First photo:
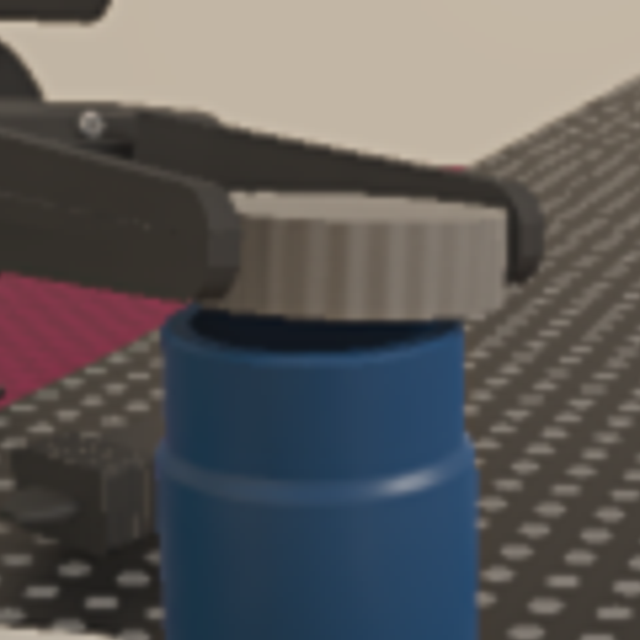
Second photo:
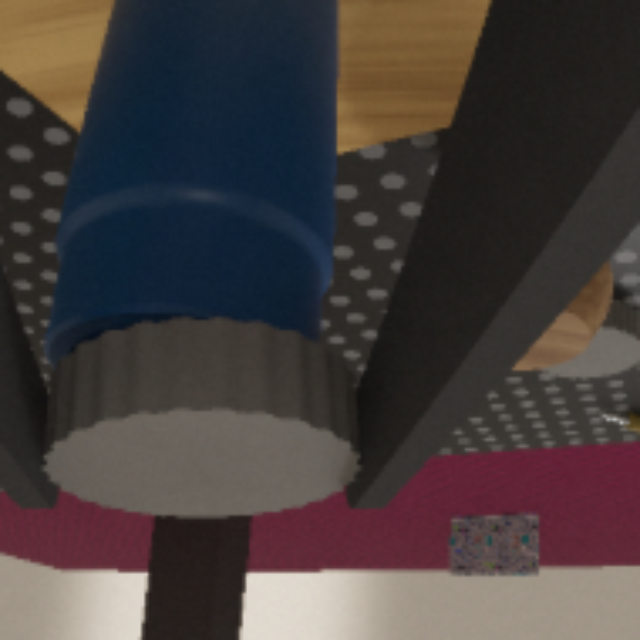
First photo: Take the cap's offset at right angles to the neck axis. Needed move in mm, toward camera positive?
2 mm

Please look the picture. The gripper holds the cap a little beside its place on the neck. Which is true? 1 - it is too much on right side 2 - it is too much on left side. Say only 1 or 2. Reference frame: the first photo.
1

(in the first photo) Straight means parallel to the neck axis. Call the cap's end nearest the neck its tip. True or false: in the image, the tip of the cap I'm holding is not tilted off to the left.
False

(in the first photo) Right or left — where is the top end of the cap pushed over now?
It is pushed over to the right.

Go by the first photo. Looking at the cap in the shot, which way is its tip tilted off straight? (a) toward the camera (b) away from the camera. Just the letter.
a

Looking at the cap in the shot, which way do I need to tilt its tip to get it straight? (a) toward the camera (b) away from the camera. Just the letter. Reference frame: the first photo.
b
